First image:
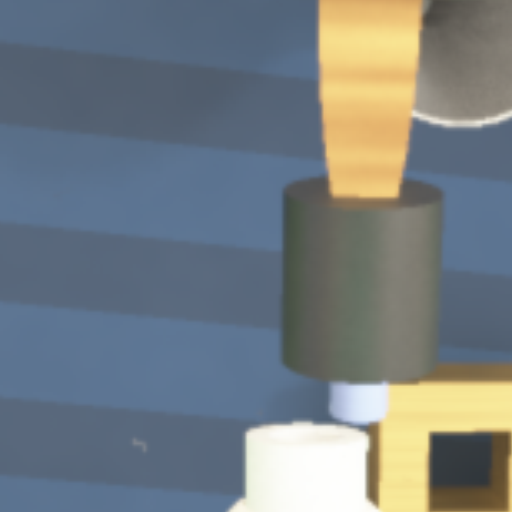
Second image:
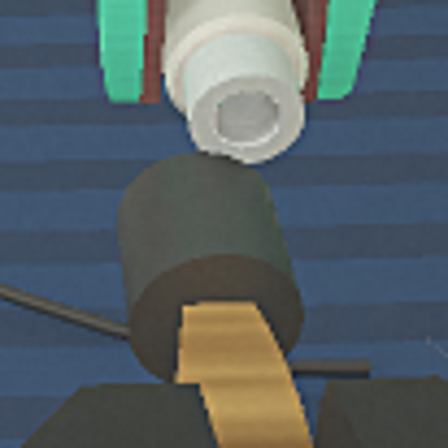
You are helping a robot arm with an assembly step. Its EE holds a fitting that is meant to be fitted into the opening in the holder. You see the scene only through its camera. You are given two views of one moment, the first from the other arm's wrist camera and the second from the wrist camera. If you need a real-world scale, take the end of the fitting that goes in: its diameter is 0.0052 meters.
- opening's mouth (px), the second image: x=247, y=120
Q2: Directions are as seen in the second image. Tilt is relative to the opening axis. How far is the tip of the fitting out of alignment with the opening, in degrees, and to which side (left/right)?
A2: 2.0 degrees, left
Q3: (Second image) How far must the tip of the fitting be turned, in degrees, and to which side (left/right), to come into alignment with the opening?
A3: 2.0 degrees, right
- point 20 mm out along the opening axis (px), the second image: x=279, y=280
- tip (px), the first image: x=358, y=413
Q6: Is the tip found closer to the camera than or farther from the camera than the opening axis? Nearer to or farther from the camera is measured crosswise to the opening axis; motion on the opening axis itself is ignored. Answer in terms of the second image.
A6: farther
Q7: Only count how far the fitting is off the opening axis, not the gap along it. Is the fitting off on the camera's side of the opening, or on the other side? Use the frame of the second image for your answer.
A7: the other side
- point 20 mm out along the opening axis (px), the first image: x=310, y=202
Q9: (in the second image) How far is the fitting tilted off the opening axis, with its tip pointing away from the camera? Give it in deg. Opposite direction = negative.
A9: 9.2
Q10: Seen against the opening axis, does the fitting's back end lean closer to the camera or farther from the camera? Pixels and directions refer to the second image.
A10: closer
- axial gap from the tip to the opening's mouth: 0.0006 m
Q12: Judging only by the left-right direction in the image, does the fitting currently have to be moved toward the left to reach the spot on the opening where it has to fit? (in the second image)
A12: No
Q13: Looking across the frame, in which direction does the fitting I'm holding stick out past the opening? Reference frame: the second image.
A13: To the left.
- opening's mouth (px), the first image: x=306, y=435
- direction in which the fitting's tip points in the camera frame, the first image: [-0.03, 0.97, 0.23]
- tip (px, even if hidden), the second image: x=189, y=187
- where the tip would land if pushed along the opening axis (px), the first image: x=358, y=419
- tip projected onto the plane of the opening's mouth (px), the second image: x=188, y=183
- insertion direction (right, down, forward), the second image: [0.01, -0.60, 0.80]
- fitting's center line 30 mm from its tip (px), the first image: x=366, y=84
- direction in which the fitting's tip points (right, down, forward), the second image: [0.02, -0.46, 0.89]
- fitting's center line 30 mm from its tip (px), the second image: x=231, y=402
